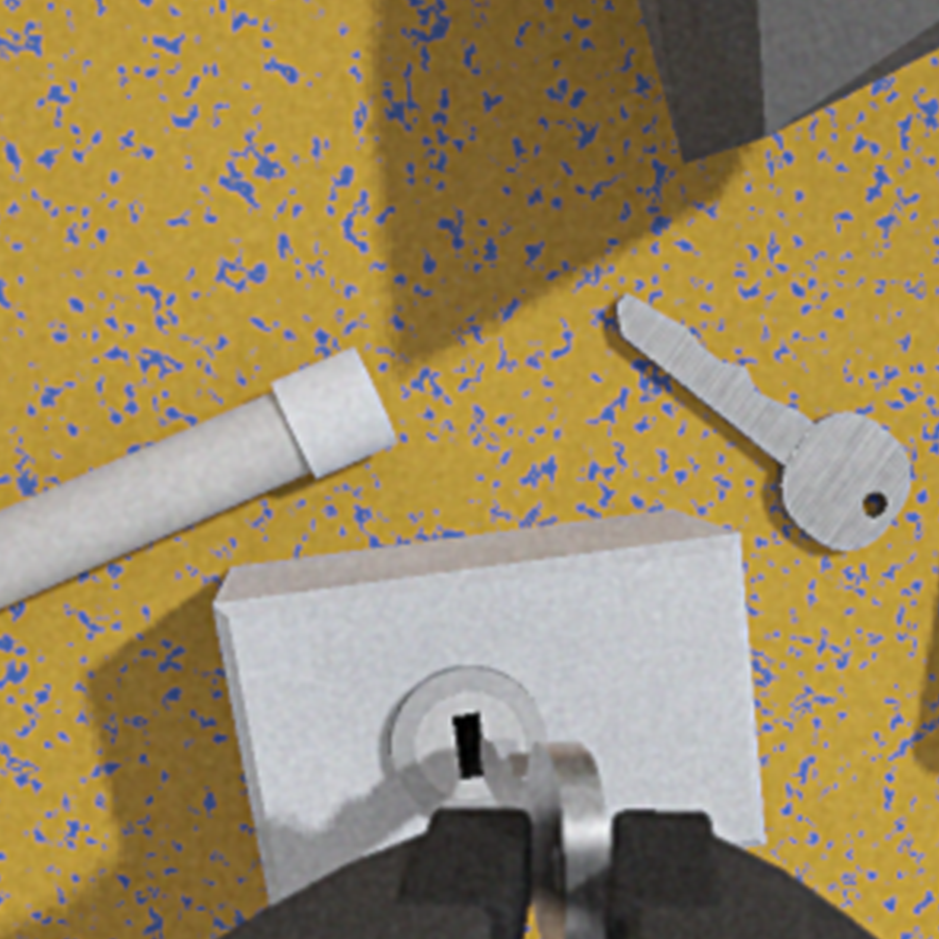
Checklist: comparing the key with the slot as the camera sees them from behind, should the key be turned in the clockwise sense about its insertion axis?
No

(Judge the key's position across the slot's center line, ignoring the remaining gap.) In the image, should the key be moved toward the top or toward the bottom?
Bottom

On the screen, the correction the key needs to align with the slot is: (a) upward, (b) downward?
(b) downward

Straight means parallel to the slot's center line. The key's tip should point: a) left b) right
b

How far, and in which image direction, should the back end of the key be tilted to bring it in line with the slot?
2° to the left

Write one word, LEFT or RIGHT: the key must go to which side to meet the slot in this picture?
LEFT

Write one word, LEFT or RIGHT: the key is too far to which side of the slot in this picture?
RIGHT

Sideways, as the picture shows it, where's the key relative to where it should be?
Too far right
